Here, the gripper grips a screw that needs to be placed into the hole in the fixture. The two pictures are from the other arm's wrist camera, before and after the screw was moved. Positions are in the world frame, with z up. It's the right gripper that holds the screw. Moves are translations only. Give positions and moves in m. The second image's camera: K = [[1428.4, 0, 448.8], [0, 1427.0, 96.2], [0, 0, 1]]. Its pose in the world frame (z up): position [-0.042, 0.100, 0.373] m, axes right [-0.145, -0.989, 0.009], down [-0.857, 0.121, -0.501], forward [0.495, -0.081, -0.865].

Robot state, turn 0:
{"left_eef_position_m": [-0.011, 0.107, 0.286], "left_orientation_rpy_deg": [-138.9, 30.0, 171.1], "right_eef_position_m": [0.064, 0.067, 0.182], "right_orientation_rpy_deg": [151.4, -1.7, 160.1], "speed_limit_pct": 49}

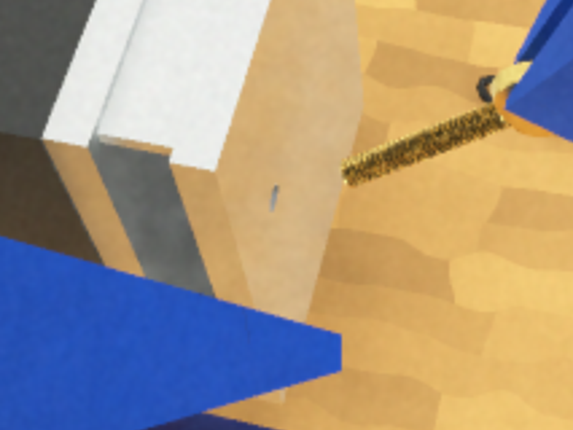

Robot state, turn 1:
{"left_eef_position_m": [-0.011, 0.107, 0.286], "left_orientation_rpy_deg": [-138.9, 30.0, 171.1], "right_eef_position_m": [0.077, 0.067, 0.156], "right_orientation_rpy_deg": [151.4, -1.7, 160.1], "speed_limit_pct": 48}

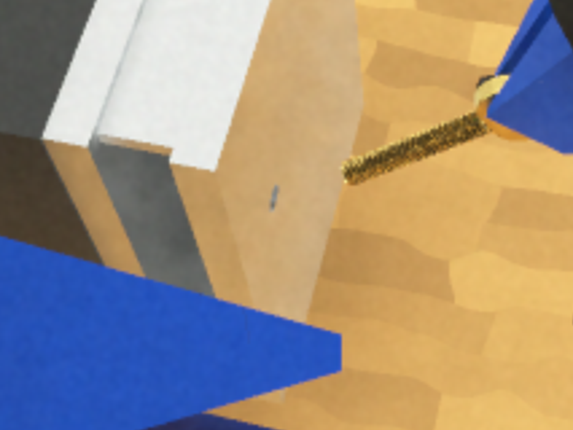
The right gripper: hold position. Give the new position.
[0.077, 0.067, 0.156]
